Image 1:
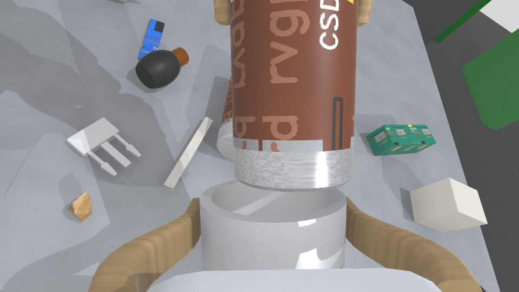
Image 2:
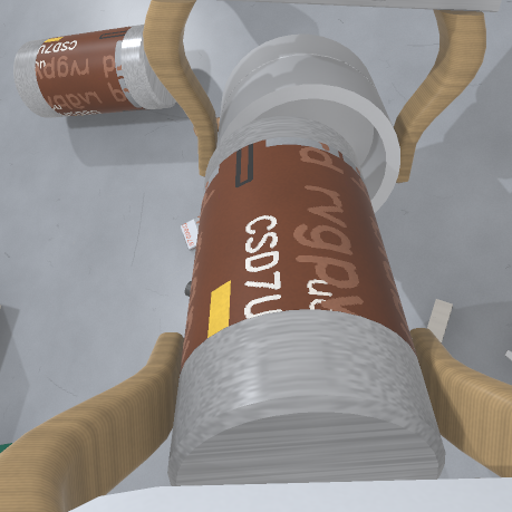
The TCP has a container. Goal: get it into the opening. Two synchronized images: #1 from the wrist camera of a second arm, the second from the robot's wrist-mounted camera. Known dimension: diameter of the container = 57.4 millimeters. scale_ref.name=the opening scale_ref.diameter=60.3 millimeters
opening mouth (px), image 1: (271, 193)
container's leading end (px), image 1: (291, 176)
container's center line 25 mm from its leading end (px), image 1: (291, 126)
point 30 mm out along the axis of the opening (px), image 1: (271, 133)
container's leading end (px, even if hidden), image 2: (283, 183)
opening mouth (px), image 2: (307, 170)
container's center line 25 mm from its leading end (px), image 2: (286, 225)
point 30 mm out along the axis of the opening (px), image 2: (315, 219)
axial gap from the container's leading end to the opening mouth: 8.5 mm
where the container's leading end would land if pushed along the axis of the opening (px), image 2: (282, 170)
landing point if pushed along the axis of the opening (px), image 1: (291, 193)

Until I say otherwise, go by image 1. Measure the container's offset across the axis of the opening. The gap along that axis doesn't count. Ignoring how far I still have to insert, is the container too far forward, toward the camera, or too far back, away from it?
It's too far back.
